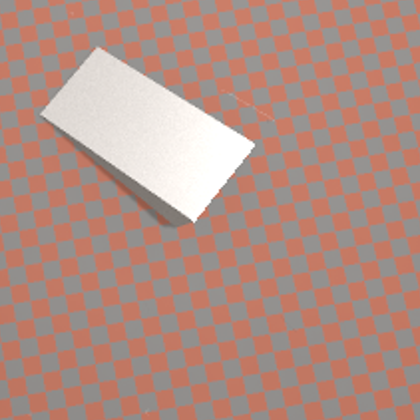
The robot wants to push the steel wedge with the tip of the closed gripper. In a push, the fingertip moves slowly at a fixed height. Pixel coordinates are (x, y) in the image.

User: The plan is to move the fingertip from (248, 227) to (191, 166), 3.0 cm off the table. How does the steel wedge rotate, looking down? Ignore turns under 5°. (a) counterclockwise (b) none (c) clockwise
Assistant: b
